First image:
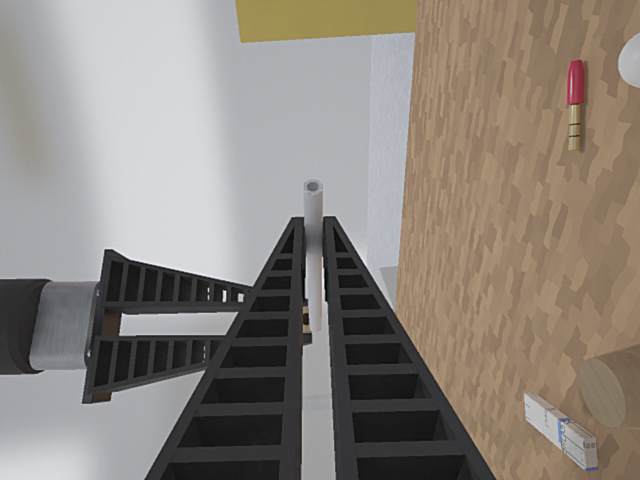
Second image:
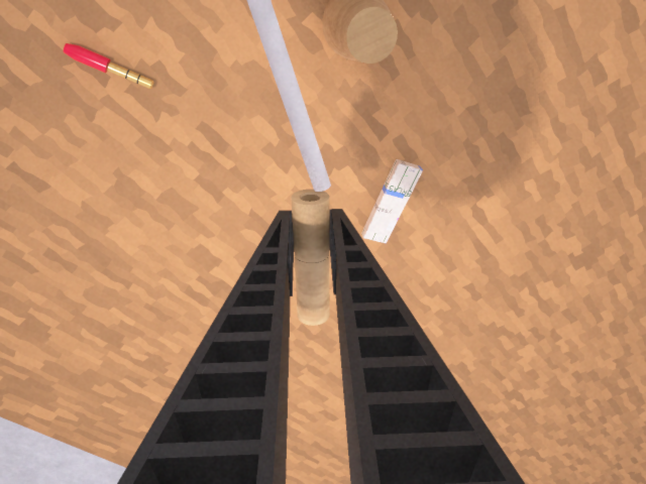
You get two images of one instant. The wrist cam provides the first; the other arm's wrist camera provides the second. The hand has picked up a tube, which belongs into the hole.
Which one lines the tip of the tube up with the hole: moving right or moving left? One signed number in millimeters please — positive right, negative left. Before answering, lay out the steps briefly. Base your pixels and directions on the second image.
Tip at (322, 186), hole at (310, 196)
Gap along the axis ≈ 1.6 mm
Pushed straight in, it lands at (322, 190)
Its miss has a component of 12.2 px right
Scale that way ≈ 2.68 px/mm
Offset = 12.2 / 2.68 = 4.6 mm
Answer: -4.6

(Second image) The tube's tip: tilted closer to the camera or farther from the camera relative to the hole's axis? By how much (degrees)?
Farther, 5°

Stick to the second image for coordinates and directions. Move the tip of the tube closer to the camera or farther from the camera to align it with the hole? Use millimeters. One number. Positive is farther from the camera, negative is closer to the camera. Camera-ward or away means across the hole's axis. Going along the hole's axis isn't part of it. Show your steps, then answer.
Tip at (322, 186), hole at (310, 196)
Gap along the axis ≈ 1.6 mm
Pushed straight in, it lands at (322, 190)
Its miss has a component of 5.5 px farther from the camera
Scale that way ≈ 1.1 px/mm
Offset = 5.5 / 1.1 = 5.0 mm
Answer: -5.0
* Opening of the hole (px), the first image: (306, 318)
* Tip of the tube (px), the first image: (315, 326)
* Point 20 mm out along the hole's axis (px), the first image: (308, 314)
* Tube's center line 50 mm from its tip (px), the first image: (314, 285)
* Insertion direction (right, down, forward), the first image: [-0.09, 0.31, 0.95]
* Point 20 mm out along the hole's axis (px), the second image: (308, 143)
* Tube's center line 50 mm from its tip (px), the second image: (276, 51)
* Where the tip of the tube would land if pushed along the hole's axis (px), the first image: (315, 327)

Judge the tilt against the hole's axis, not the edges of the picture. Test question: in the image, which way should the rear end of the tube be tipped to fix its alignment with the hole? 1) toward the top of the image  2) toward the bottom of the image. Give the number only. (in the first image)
2

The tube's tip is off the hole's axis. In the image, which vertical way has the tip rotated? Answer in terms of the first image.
Down
